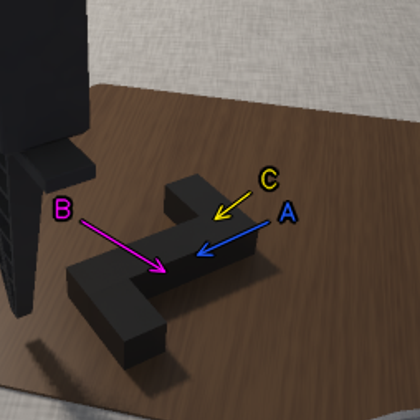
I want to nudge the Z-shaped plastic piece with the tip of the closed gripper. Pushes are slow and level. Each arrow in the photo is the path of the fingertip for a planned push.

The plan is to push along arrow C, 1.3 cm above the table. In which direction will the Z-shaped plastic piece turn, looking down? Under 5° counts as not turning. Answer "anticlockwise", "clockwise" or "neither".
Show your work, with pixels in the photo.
The push goes from [249, 193] to [215, 219].
In the photo, it goes mostly left.
The center of mass is at [165, 260].
The push's line passes through the center of mass.
Pushing left, through the center of mass, slides it with almost no turn.
Answer: neither
